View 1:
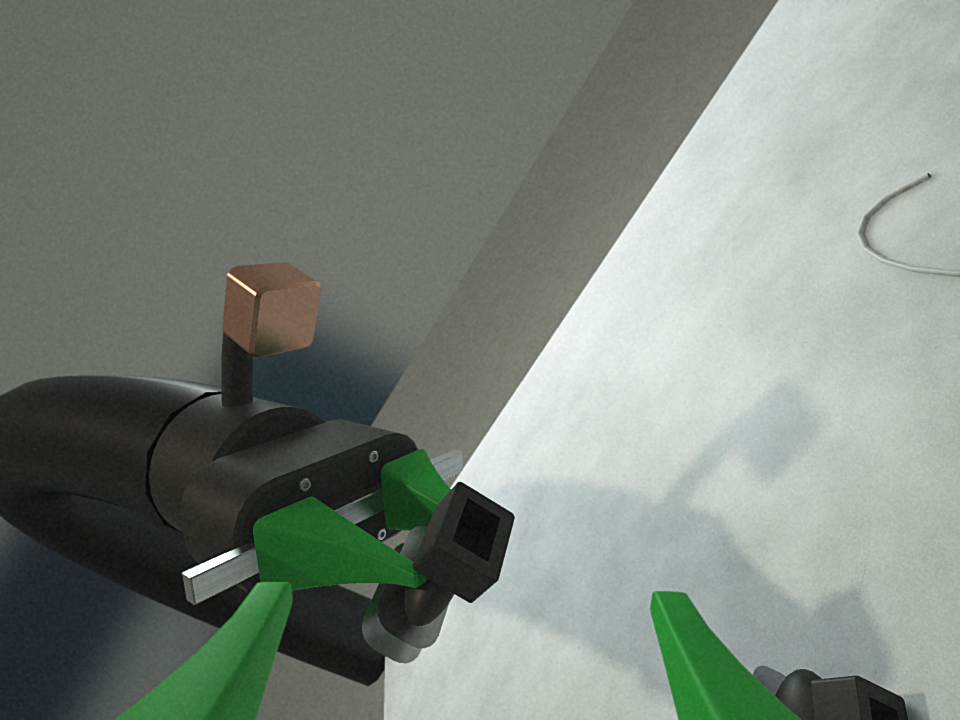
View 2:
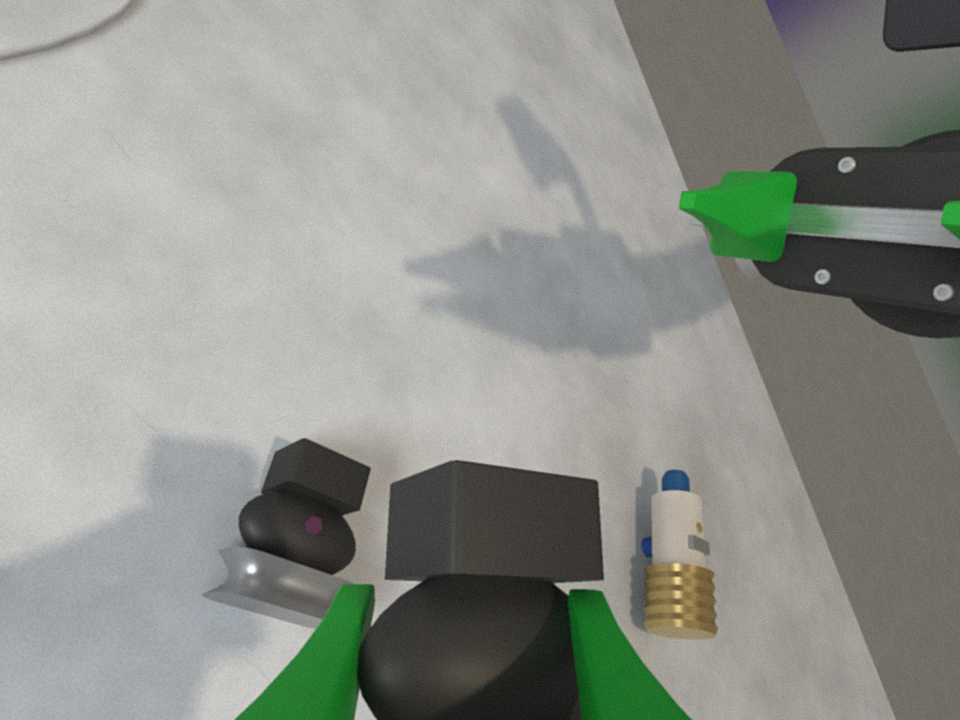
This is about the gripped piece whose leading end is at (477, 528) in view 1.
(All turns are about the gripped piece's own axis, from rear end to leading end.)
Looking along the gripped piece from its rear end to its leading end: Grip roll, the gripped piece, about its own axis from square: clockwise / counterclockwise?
clockwise
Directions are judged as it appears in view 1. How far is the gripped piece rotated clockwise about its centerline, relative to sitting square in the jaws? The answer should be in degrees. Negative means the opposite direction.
-31
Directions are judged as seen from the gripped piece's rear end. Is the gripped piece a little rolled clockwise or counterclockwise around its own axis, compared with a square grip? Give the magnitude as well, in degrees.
31° clockwise
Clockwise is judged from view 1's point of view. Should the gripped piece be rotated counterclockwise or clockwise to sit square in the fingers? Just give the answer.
clockwise
